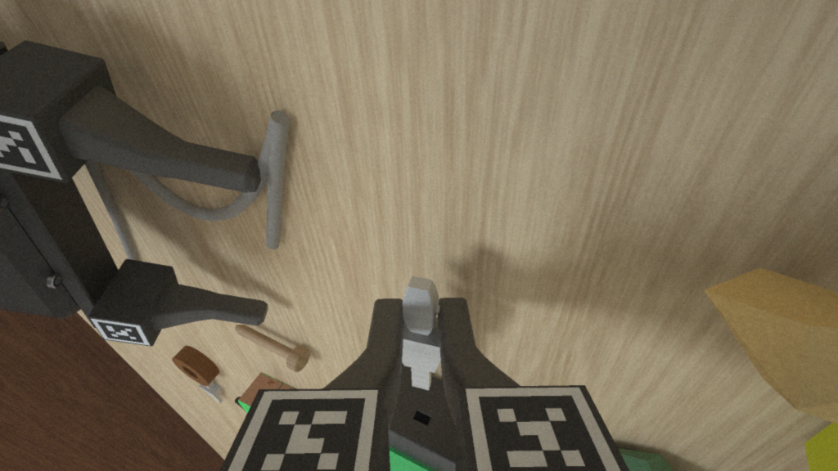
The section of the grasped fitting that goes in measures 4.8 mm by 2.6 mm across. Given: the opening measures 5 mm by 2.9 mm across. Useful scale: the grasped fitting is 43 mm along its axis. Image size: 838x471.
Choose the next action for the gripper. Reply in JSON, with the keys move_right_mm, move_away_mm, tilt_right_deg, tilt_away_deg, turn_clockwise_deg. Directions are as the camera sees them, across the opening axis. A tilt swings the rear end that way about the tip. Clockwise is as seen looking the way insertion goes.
{"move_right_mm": 0.0, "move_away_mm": 0.0, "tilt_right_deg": 0, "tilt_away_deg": 0, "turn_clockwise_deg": 11}
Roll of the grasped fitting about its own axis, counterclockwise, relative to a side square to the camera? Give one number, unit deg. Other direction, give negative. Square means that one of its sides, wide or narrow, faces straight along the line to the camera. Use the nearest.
-16
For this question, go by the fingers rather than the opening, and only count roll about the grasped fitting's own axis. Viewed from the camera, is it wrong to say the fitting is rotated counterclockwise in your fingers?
Yes
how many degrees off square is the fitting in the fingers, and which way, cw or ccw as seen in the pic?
16° cw
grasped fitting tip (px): (421, 384)
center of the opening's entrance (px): (422, 417)
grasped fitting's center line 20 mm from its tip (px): (421, 344)
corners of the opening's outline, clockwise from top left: (416, 409), (431, 416), (427, 425), (412, 418)
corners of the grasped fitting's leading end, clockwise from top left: (414, 377), (431, 381), (428, 390), (412, 386)
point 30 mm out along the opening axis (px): (421, 369)
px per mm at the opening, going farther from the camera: 3.2
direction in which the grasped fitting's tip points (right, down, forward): [0.01, 0.73, 0.69]
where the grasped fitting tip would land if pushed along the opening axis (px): (422, 417)
